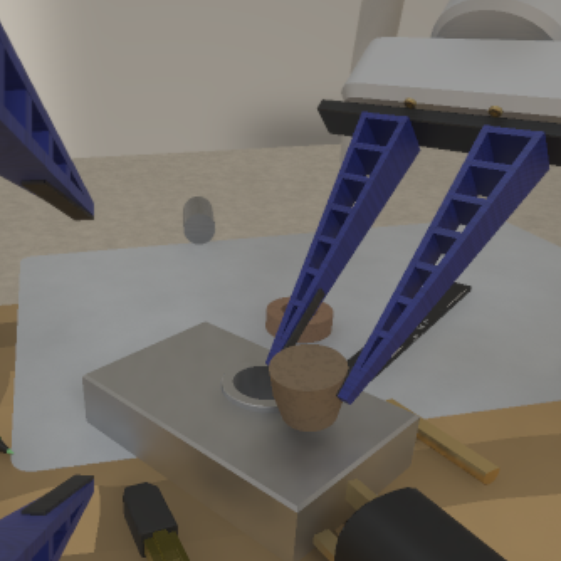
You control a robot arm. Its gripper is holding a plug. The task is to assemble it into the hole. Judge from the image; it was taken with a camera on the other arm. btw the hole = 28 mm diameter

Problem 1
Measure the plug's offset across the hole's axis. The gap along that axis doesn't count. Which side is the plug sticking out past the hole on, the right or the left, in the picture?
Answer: right
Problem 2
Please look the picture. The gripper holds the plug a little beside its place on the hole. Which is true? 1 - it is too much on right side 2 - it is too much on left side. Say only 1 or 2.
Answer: 1
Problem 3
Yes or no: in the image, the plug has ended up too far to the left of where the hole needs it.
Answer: No
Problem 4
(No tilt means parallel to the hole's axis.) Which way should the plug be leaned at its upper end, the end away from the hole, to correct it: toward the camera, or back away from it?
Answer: Back away from it
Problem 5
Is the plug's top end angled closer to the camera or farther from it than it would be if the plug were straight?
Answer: It's angled closer to the camera.
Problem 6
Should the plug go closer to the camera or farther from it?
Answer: Farther
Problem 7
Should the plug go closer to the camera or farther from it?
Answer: Farther
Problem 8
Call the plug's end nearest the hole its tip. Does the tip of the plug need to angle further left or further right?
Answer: Further left
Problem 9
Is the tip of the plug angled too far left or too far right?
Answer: Too far right
